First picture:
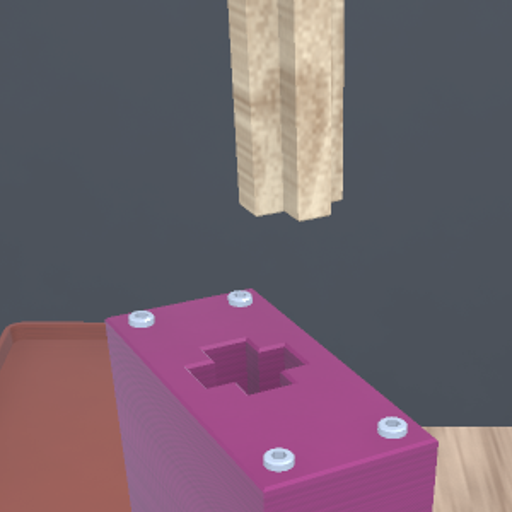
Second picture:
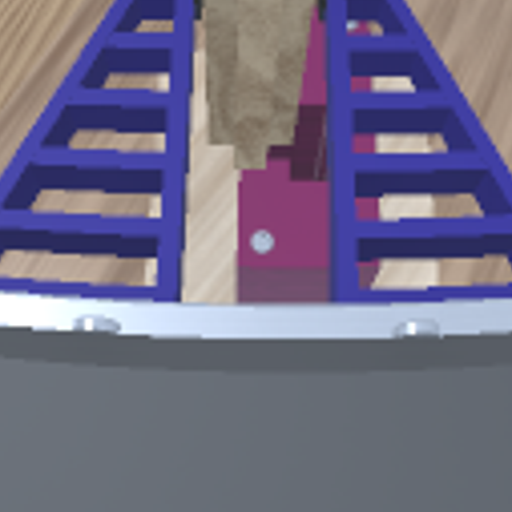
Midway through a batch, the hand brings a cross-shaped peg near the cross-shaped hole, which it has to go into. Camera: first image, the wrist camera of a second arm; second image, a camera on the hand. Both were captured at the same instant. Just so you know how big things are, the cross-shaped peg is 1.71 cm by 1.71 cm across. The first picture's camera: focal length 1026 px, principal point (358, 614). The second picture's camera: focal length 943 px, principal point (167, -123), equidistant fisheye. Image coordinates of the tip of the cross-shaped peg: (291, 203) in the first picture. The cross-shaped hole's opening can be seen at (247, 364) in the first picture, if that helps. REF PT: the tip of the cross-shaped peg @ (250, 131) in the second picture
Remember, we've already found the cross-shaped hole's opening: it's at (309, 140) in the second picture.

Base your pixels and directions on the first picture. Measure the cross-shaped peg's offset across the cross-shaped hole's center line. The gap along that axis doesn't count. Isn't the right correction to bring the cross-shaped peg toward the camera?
Yes
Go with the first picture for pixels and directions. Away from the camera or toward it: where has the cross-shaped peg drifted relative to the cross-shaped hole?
Away from it
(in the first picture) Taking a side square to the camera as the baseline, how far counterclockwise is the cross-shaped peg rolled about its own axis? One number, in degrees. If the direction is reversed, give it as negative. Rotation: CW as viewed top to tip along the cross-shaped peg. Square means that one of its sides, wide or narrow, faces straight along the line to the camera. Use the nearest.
27
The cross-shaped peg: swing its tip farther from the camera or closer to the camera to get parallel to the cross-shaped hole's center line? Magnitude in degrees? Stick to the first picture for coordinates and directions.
1 degree closer
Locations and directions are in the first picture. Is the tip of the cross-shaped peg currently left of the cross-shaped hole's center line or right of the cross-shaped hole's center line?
right
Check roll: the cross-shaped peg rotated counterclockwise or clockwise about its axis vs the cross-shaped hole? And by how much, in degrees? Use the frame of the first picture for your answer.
0 degrees
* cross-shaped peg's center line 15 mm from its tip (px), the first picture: (289, 111)
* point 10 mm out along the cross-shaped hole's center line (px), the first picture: (244, 311)
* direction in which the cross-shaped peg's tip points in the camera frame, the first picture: [-0.02, 0.75, 0.66]
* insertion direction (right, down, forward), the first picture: [-0.03, 0.76, 0.65]
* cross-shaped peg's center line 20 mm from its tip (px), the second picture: (252, 86)
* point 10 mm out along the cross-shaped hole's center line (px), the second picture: (312, 122)
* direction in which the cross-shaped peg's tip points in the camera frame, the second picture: [0.05, 0.65, 0.76]
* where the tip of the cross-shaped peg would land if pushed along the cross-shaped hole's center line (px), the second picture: (248, 174)
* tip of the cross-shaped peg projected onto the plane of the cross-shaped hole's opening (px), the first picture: (293, 330)
